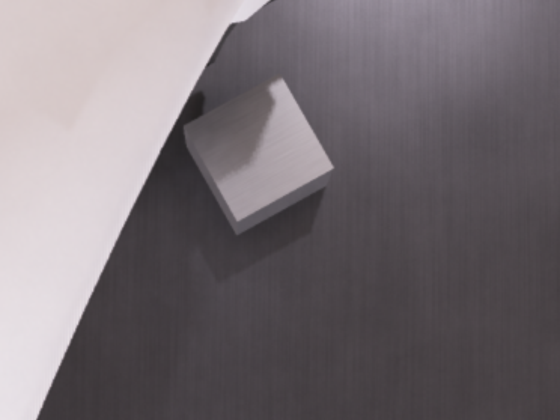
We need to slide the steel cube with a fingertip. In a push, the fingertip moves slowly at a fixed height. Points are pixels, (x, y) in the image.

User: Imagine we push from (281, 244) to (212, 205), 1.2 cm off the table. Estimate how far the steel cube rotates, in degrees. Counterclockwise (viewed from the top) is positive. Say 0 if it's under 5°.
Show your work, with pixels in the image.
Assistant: In the image, it goes mostly left.
The center of mass is at (257, 156). Projected to the push's height, it's at (256, 161).
The push's line passes below the center of mass.
Pushing left, below the center of mass, turns it clockwise.
Answer: -33
